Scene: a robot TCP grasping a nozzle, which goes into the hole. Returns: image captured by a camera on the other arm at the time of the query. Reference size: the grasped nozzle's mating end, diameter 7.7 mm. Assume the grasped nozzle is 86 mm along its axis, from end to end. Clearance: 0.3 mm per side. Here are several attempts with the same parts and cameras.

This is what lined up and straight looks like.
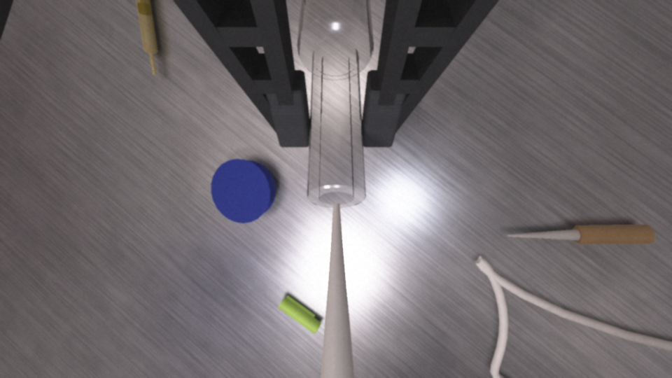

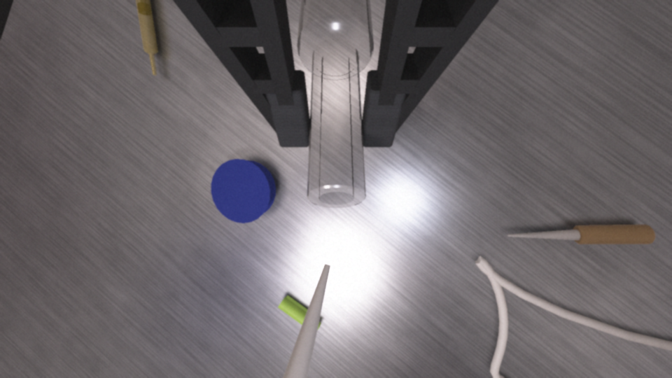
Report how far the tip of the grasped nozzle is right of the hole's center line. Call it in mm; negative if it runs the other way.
-2

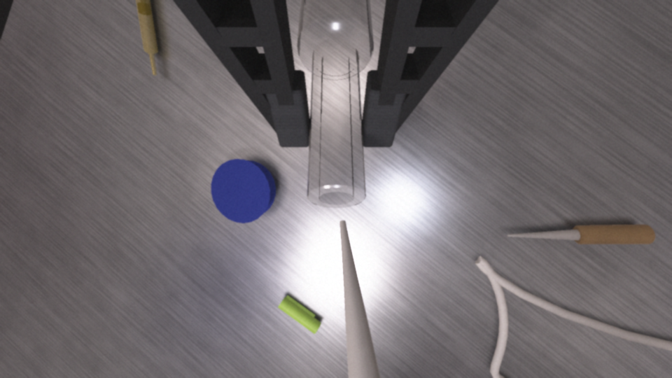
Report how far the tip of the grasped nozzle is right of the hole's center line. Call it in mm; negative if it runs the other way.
1

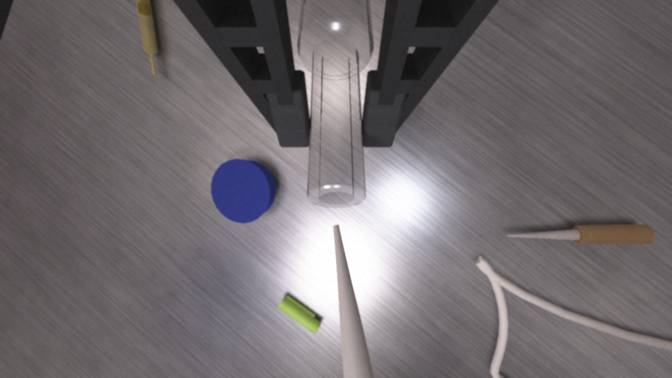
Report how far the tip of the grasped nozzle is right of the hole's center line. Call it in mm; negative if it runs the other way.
0

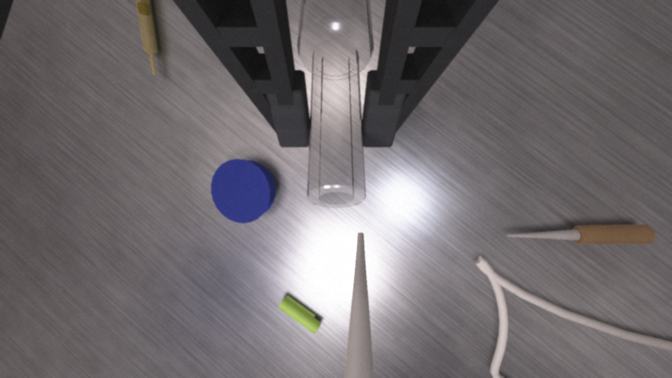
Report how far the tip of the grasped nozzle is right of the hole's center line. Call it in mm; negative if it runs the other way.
6

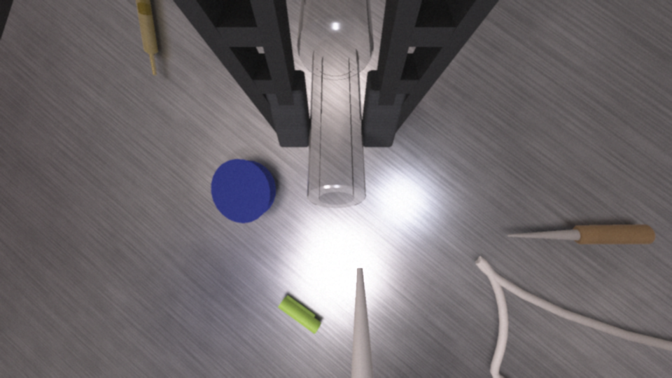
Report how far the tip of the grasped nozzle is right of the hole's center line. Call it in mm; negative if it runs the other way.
5

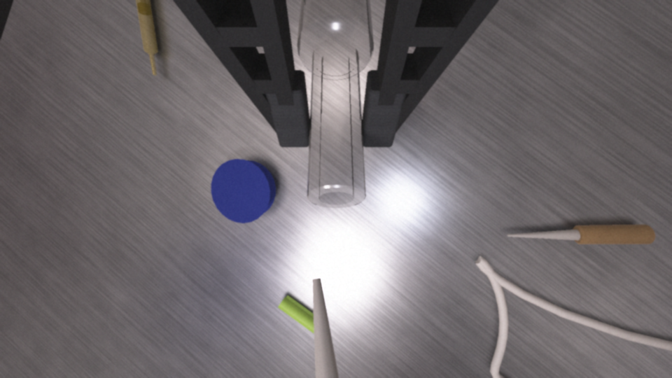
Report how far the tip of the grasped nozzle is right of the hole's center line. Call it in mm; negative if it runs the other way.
-4

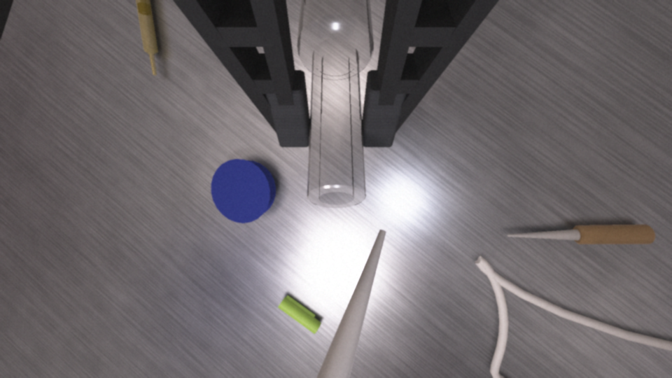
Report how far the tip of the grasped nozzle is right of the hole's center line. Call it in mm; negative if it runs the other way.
10
